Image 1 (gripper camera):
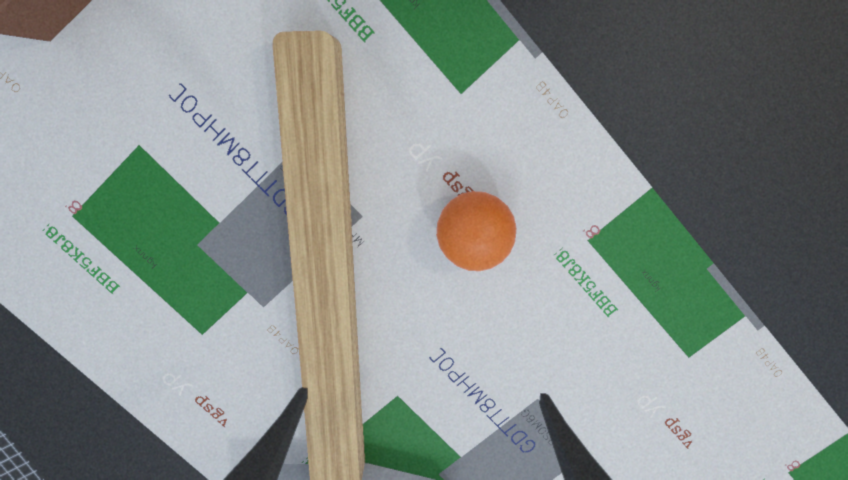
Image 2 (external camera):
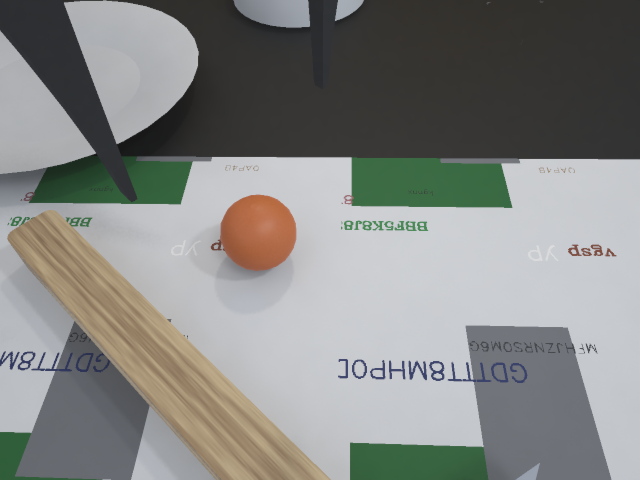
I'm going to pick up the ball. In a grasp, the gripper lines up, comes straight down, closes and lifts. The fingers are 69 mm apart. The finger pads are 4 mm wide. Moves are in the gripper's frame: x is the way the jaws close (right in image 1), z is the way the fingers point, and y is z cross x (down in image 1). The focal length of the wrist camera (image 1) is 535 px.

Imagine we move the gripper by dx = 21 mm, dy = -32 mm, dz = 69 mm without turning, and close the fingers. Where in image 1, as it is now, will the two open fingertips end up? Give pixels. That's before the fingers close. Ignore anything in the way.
(394, 233) and (563, 237)

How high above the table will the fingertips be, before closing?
33 mm

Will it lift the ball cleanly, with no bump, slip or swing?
No.
